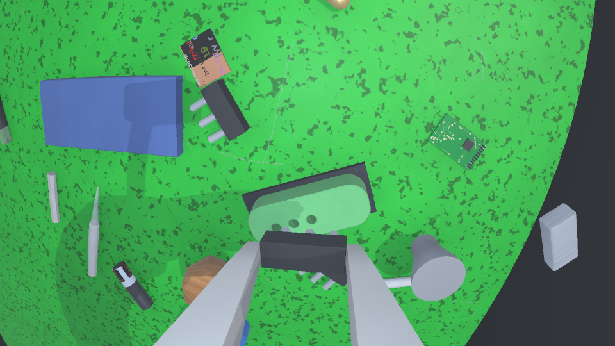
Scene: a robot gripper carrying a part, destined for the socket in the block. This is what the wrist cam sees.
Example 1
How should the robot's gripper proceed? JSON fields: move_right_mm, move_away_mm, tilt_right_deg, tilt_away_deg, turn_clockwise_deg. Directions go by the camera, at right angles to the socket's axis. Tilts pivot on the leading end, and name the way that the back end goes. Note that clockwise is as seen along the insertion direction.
{"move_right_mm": -9.7, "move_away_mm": 20.5, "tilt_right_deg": 5, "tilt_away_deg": 6, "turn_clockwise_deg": -17}
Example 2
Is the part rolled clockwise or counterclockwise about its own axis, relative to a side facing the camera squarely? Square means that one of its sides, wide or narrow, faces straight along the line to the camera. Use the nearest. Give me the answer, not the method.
Counterclockwise
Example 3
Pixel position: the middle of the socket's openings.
(293, 224)
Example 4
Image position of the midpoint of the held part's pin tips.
(309, 233)
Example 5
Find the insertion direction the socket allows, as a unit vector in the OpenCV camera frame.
[0.05, -0.36, 0.93]
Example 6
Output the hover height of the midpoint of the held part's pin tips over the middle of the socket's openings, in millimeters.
41
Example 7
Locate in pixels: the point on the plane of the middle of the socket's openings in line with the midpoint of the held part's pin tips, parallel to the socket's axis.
(312, 198)
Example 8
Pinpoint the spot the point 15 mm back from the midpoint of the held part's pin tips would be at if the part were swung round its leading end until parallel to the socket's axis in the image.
(308, 249)
